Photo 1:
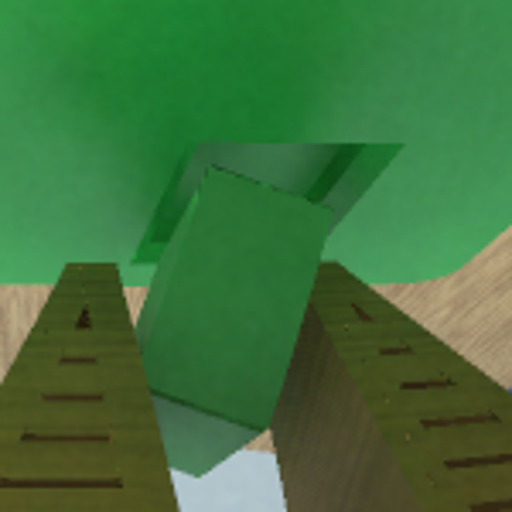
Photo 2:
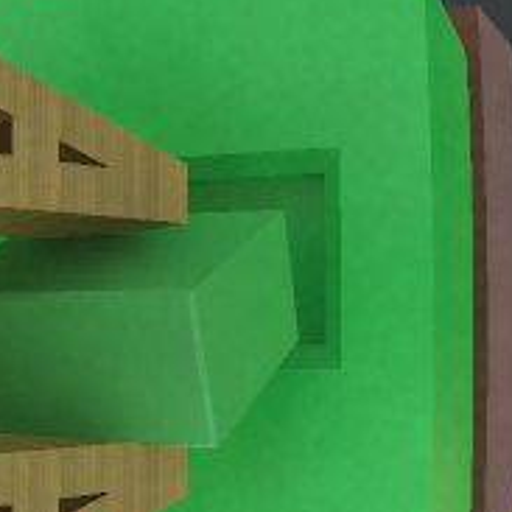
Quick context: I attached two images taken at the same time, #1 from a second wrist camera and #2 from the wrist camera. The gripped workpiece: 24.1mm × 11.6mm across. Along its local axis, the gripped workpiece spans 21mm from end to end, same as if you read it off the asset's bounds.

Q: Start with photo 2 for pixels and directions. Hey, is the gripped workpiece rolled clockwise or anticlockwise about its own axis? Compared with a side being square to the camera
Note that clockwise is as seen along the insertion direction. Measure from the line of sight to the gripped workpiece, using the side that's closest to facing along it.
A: Clockwise
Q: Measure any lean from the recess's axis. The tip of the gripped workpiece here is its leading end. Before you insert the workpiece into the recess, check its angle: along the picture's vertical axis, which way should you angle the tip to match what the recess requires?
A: Down
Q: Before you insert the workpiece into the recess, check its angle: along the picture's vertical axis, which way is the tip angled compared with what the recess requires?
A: Up
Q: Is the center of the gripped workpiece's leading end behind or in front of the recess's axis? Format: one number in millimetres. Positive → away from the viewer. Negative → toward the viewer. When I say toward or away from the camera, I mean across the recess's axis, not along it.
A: -0.4
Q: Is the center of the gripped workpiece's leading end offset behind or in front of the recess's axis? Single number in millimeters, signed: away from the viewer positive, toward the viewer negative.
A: -0.4
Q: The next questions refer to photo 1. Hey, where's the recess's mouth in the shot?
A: x=254, y=211
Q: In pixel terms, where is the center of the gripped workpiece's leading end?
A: x=240, y=233
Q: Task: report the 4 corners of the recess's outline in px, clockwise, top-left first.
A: x=206, y=151, x=378, y=152, x=291, y=258, x=150, y=258
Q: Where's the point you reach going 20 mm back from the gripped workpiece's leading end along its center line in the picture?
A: x=173, y=428
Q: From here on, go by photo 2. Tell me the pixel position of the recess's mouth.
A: x=172, y=261
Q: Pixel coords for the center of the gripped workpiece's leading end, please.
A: x=164, y=276
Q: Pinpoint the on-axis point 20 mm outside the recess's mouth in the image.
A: x=61, y=247
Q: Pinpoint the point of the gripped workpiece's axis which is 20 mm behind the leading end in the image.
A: x=56, y=364
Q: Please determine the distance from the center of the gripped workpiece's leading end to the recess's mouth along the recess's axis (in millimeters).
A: 2.2 mm
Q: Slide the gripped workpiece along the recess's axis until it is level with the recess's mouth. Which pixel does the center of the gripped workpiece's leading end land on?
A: x=174, y=277
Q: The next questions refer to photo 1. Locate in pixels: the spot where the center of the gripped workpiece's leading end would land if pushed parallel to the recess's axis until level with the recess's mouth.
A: x=238, y=212
